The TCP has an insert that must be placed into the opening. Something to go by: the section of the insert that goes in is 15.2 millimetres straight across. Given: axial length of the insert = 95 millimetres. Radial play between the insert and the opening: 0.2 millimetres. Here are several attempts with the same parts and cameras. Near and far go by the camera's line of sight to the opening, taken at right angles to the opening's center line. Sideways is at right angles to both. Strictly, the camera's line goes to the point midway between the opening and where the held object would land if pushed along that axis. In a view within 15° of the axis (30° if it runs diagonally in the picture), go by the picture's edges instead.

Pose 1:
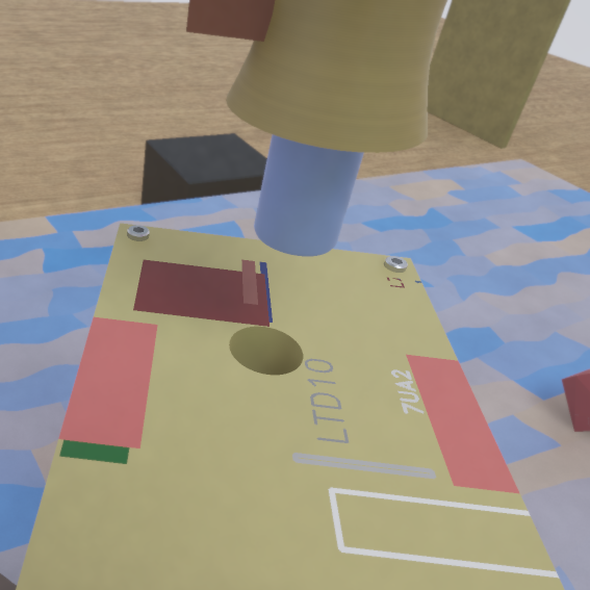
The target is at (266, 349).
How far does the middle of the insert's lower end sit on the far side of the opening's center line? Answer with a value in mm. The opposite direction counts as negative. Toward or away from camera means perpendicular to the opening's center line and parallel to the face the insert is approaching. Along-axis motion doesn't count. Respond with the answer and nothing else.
0
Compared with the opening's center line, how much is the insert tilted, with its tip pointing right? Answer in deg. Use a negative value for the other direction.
0.0
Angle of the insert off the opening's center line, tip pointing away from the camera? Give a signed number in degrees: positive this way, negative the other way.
0.0
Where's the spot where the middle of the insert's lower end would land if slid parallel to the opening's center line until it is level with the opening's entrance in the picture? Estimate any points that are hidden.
(266, 349)
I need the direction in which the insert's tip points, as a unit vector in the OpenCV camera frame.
[-0.10, 0.80, 0.60]

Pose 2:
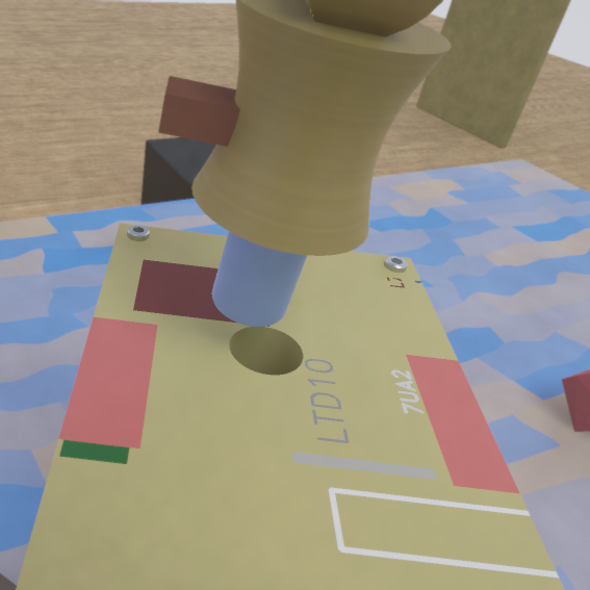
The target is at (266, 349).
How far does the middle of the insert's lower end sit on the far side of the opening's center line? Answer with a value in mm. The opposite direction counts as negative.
0
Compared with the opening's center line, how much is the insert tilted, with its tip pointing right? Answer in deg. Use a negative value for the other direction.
-4.9
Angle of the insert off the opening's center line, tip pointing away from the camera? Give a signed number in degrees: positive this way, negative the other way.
0.6
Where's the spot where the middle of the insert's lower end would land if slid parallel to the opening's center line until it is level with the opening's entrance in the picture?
(239, 342)
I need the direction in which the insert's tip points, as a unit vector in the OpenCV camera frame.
[-0.18, 0.77, 0.61]

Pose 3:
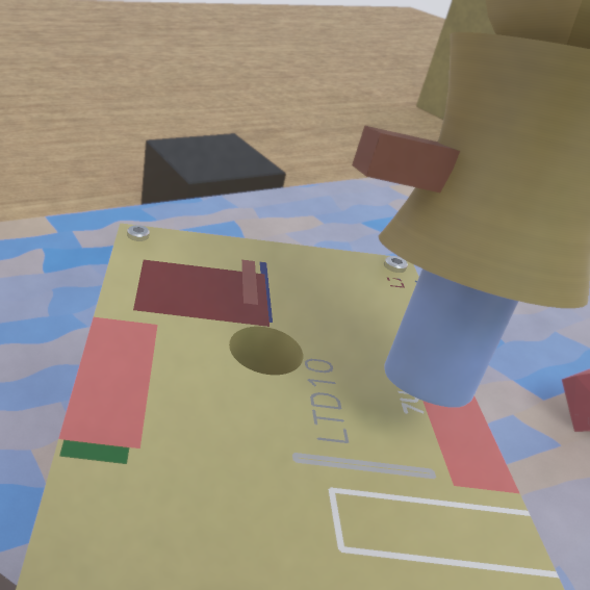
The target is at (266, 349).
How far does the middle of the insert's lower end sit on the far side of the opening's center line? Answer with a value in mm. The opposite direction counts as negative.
-8
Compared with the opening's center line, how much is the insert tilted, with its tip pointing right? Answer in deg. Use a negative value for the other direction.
-0.5
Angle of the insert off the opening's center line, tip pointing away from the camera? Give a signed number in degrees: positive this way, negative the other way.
-14.1
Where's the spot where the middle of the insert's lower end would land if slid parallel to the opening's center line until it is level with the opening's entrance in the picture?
(406, 426)
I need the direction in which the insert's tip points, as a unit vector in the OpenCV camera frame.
[-0.20, 0.89, 0.40]

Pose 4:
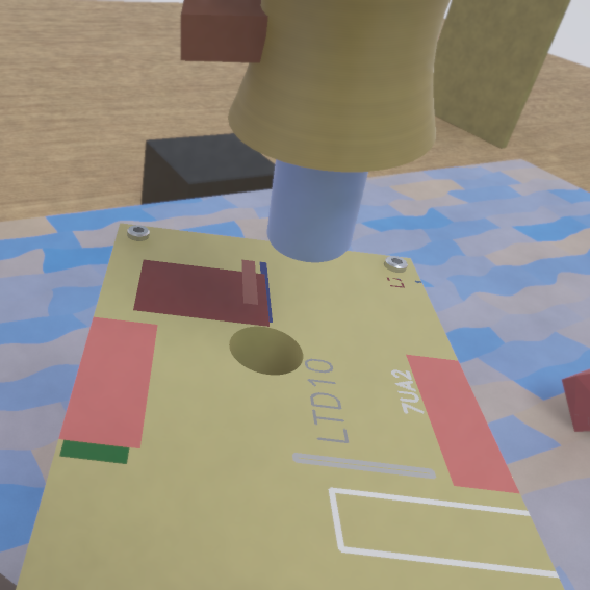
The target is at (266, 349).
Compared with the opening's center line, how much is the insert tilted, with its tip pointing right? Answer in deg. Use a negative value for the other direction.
3.8
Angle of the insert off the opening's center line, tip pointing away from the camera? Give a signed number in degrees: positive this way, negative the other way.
6.9
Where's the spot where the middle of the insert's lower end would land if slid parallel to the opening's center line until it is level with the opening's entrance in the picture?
(278, 350)
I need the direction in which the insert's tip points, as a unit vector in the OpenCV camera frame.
[0.00, 0.74, 0.67]

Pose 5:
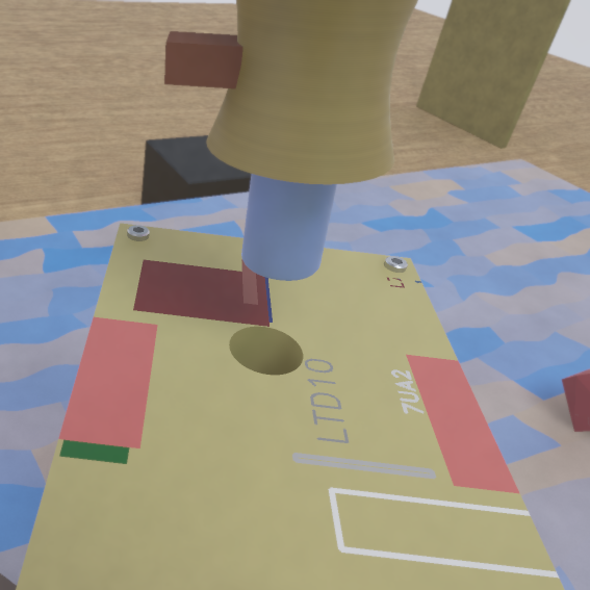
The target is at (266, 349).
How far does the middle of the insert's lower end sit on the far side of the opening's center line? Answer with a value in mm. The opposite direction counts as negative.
3
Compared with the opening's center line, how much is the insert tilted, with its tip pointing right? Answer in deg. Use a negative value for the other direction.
3.7
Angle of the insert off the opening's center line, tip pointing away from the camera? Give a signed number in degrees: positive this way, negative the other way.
-1.4
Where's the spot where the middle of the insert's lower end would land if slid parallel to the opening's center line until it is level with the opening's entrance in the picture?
(261, 338)
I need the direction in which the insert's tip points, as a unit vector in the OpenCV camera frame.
[-0.04, 0.82, 0.57]

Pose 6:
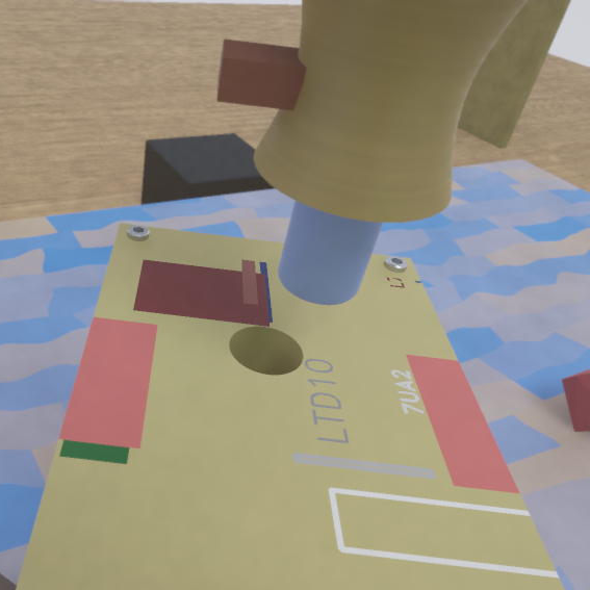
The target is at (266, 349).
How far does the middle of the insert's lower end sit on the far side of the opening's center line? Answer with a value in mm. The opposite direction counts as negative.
-1
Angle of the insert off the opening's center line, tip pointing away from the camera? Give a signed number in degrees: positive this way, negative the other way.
3.0
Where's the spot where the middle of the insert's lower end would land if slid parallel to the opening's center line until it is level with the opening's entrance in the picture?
(294, 359)
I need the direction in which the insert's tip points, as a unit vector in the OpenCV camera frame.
[-0.09, 0.76, 0.64]

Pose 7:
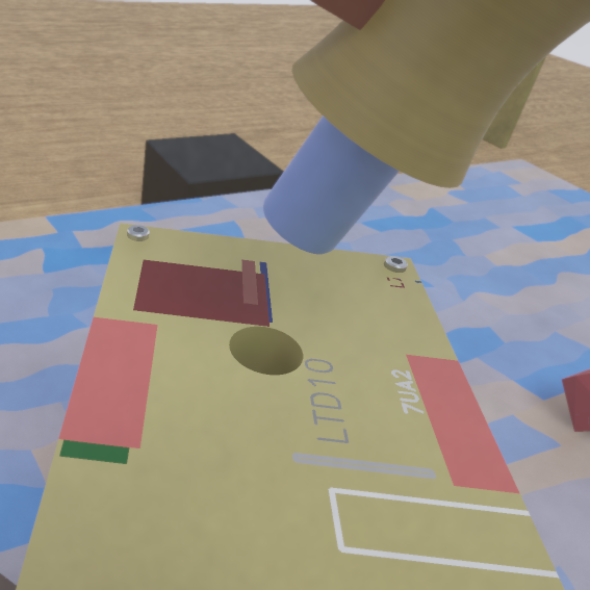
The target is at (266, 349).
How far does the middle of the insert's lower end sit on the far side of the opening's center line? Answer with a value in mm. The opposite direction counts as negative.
0
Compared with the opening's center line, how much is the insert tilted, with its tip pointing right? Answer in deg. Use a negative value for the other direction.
-21.3
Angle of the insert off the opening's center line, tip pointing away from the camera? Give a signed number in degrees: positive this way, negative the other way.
1.0
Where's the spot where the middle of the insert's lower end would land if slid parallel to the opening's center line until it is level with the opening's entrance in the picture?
(266, 349)
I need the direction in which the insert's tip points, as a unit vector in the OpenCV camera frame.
[-0.44, 0.64, 0.63]

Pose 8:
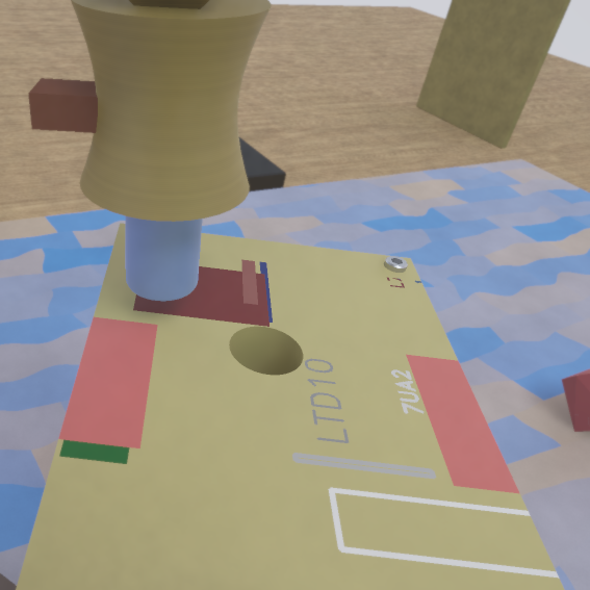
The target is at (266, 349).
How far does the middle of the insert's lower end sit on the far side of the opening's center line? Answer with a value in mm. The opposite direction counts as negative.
6
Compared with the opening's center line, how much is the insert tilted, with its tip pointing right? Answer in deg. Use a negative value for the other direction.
3.7
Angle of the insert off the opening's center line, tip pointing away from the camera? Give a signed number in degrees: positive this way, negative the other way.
-0.3
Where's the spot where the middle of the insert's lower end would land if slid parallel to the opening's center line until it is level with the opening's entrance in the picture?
(158, 311)
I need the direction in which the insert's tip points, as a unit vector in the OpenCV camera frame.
[-0.04, 0.81, 0.59]
